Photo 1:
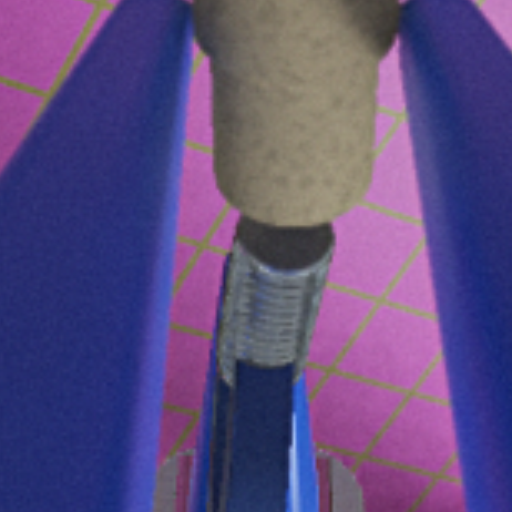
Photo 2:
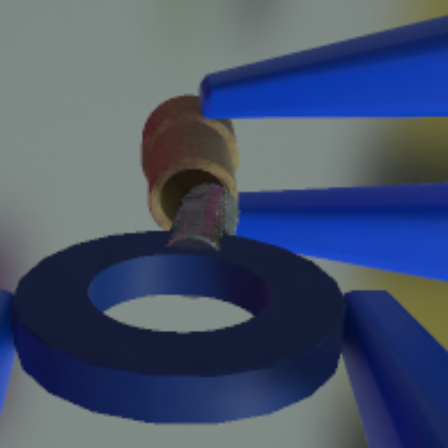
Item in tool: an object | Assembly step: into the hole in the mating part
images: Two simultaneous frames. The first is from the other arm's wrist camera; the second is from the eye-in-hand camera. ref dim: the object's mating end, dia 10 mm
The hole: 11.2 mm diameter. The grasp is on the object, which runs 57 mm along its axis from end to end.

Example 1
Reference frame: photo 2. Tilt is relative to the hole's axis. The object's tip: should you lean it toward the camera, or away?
toward

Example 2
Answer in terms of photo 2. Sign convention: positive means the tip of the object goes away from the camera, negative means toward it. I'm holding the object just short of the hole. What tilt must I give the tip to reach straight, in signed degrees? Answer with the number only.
-8

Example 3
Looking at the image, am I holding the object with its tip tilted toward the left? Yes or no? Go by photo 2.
No

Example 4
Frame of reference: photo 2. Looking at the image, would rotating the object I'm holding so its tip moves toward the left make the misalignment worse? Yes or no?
No
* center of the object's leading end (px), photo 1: (286, 230)
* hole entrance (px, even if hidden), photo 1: (293, 171)
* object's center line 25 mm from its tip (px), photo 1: (258, 366)
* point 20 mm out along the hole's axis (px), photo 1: (291, 314)
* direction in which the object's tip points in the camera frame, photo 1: [0.11, -0.75, -0.65]
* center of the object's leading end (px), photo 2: (209, 211)
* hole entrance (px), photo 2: (193, 200)
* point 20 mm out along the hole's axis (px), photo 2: (197, 259)
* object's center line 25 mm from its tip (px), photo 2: (190, 273)
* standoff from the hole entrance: 5.3 mm
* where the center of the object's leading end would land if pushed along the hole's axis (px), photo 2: (208, 197)
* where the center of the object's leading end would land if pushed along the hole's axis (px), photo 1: (286, 190)
